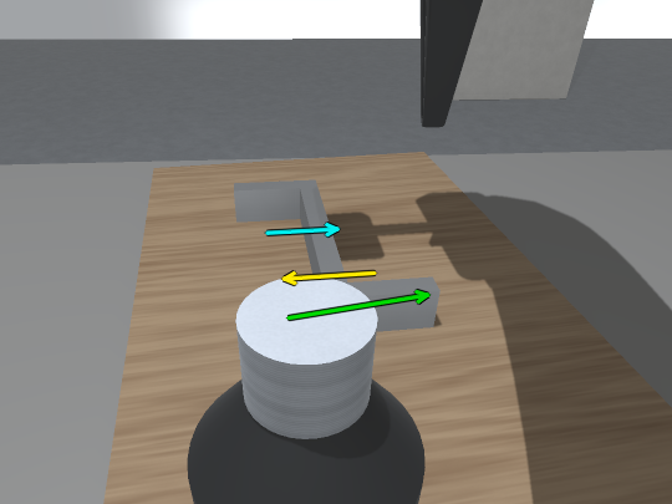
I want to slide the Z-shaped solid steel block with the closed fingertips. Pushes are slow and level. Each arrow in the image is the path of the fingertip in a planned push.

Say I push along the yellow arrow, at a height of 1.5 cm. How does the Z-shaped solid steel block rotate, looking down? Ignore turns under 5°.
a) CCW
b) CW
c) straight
b
